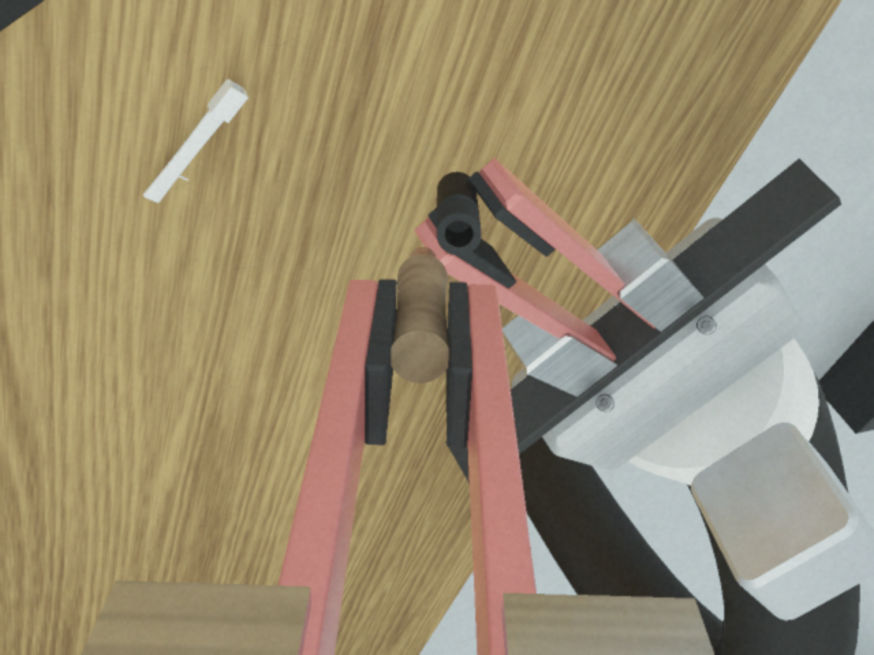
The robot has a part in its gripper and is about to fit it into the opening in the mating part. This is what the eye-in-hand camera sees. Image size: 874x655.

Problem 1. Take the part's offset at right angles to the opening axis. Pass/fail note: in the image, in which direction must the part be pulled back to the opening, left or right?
Right

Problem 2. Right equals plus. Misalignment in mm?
-5.7 mm

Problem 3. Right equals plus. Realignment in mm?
5.7 mm
